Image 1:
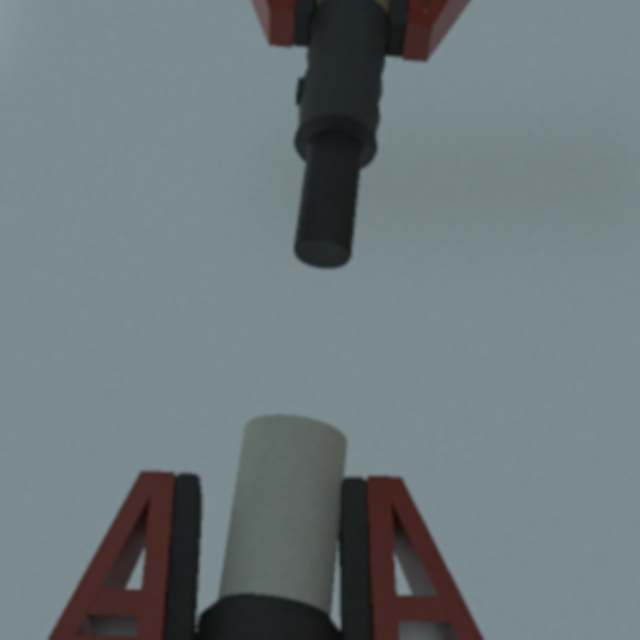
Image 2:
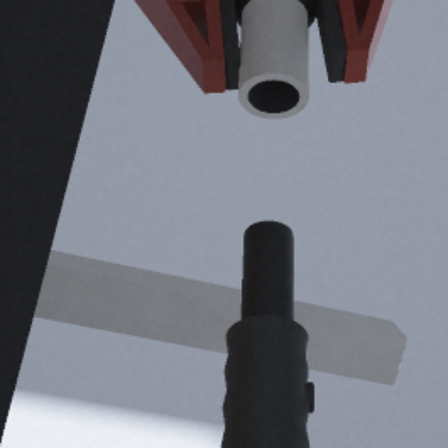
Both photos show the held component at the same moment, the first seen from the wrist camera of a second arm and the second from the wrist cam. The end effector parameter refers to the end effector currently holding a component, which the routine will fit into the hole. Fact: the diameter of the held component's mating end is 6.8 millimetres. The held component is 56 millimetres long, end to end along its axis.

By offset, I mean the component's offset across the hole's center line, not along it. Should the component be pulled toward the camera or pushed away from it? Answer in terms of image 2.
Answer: pulled
